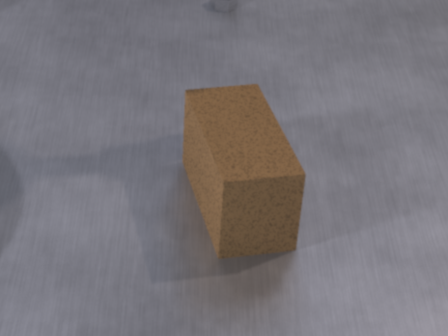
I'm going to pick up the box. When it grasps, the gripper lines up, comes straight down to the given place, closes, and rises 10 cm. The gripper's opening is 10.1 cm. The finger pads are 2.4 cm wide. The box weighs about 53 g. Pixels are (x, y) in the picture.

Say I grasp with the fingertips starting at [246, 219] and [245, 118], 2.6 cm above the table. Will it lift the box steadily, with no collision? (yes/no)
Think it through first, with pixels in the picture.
Way in: a finger hits the box at [239, 181].
Answer: no
